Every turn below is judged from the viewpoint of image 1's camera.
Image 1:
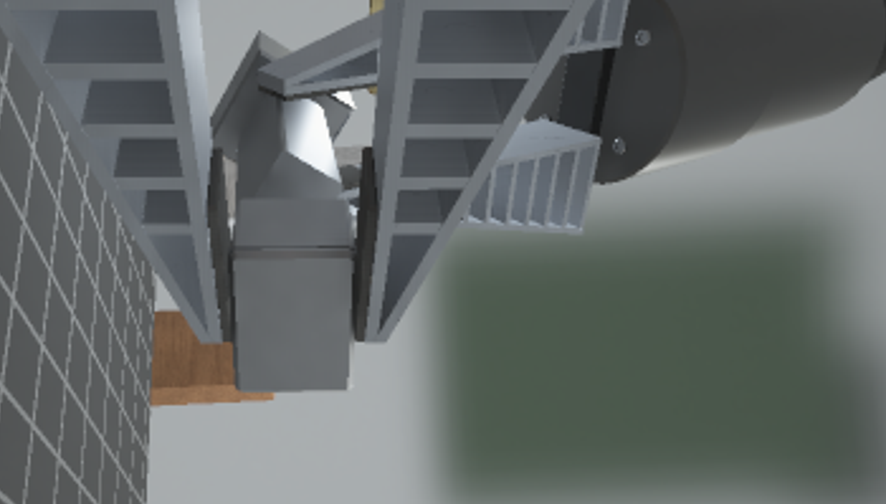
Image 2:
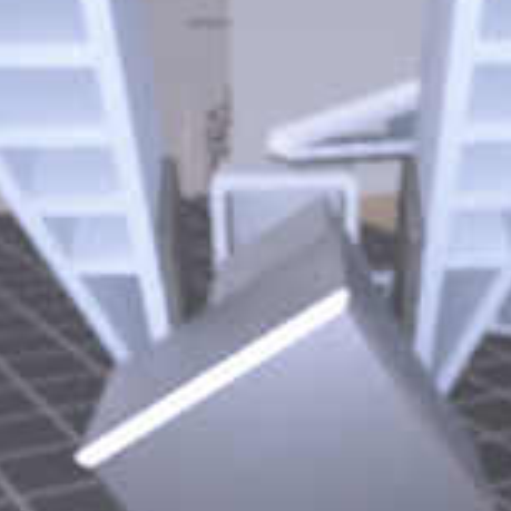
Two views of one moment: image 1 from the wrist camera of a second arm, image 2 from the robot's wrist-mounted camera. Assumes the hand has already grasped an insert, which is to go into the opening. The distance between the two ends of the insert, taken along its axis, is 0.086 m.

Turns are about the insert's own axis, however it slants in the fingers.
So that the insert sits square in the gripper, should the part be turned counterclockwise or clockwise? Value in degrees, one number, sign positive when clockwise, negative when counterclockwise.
-32
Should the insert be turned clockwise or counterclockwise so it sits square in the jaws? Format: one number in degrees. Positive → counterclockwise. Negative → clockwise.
32
